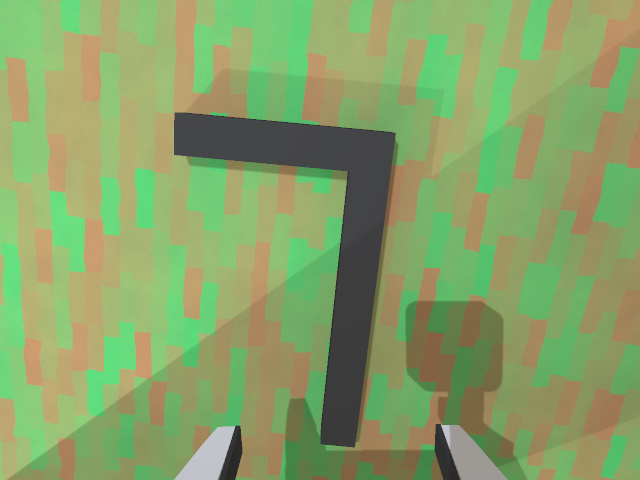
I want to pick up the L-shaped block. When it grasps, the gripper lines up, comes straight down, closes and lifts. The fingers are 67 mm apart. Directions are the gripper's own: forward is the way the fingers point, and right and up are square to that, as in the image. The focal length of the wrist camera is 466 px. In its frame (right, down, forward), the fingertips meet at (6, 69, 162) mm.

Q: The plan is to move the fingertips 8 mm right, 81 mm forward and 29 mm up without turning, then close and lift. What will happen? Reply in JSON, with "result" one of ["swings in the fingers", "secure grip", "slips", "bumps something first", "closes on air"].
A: {"result": "secure grip"}

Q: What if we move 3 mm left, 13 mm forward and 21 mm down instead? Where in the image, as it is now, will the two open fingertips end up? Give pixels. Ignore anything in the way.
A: (243, 461) and (417, 460)
